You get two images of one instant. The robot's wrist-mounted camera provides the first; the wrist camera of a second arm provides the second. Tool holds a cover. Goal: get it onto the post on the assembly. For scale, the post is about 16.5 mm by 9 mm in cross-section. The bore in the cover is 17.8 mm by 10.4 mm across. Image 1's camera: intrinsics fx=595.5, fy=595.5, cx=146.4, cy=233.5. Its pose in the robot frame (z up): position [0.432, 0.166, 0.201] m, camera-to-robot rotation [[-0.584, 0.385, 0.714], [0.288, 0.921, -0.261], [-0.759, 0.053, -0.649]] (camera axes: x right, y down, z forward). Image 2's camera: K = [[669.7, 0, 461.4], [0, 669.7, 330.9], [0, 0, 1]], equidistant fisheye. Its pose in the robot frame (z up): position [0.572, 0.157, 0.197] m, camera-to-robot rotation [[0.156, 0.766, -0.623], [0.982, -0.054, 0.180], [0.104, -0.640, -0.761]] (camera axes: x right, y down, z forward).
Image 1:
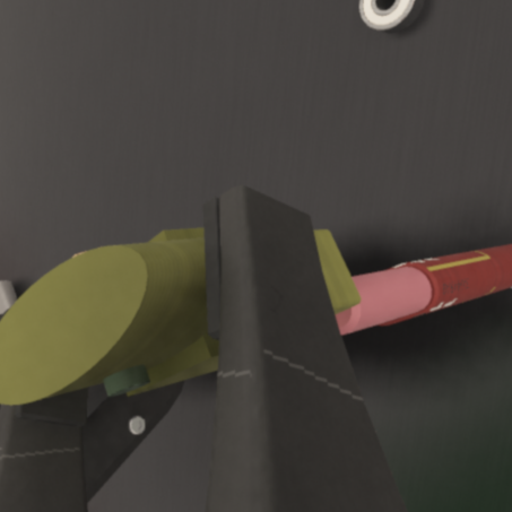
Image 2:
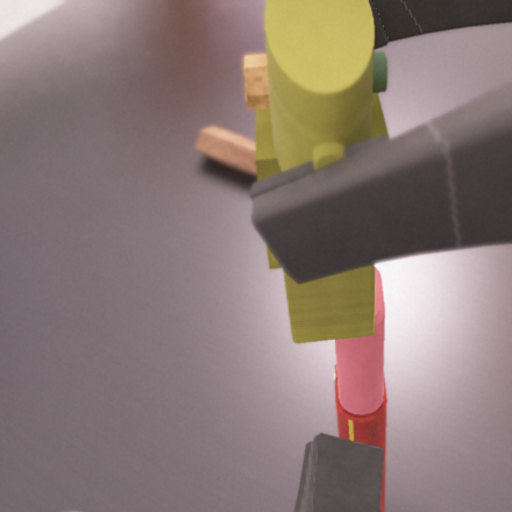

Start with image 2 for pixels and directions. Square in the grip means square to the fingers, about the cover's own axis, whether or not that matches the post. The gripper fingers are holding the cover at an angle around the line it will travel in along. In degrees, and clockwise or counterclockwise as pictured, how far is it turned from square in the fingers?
3 degrees, counterclockwise

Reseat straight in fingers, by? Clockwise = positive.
+3°

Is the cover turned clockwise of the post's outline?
No.

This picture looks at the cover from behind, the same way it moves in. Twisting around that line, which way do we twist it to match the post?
Clockwise.

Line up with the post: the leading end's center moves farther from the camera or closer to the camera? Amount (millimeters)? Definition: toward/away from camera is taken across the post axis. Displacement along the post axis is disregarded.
farther, 1.0 mm

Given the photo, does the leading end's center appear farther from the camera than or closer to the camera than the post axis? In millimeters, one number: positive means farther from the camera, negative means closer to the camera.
-1.0
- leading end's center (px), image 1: (298, 288)
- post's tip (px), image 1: (315, 314)
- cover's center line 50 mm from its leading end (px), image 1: (52, 334)
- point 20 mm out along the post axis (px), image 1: (238, 333)
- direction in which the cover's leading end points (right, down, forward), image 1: [0.76, -0.05, 0.65]
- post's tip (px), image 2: (357, 289)
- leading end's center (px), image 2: (328, 293)
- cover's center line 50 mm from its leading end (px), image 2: (317, 16)
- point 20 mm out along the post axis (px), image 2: (357, 199)
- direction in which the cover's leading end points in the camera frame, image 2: [-0.10, 0.64, 0.76]
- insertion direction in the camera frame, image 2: [-0.10, 0.64, 0.76]
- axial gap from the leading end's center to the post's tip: 0.4 mm
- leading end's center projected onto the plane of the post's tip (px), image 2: (328, 295)
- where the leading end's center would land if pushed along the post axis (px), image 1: (299, 287)
